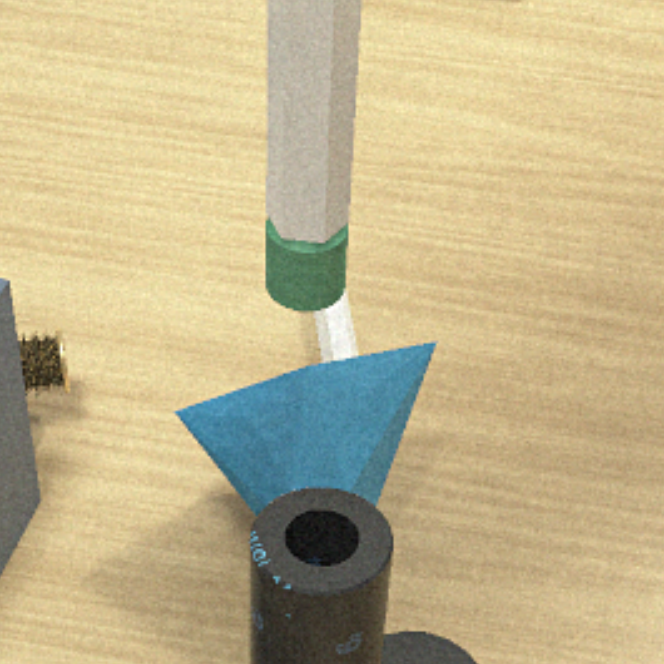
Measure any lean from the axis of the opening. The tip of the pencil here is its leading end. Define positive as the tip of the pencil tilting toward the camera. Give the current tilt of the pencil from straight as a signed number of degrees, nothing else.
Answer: -3

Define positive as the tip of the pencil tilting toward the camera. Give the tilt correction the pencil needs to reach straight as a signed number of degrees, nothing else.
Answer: 3

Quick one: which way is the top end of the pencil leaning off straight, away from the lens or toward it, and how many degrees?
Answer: Toward the lens, 3°

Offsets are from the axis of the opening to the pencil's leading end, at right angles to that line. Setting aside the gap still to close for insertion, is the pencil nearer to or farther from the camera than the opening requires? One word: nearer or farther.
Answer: nearer

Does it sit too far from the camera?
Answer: No.

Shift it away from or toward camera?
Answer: Away

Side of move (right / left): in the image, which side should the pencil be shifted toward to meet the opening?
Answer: Right

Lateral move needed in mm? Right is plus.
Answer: 3 mm
